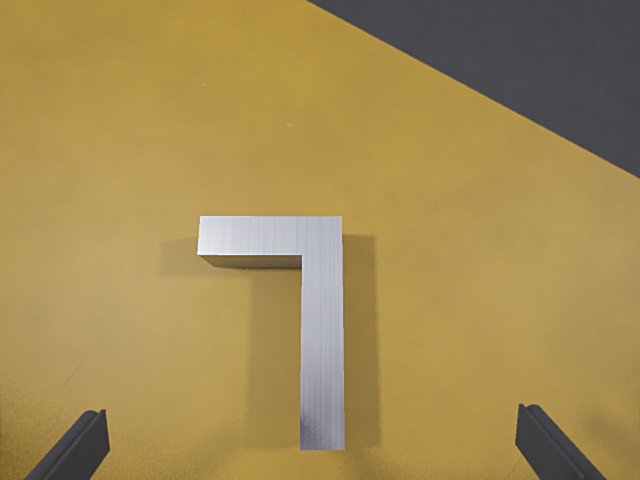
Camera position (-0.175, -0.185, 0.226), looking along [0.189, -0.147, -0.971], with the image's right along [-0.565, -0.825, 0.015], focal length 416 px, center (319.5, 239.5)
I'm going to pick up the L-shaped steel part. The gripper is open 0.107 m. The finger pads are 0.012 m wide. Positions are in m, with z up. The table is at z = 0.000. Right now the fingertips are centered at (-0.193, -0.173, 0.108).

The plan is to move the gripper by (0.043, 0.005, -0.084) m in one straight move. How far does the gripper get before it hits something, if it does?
All the way

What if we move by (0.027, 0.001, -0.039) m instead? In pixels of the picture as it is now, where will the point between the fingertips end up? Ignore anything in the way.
(271, 342)

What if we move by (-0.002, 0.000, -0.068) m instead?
(316, 399)
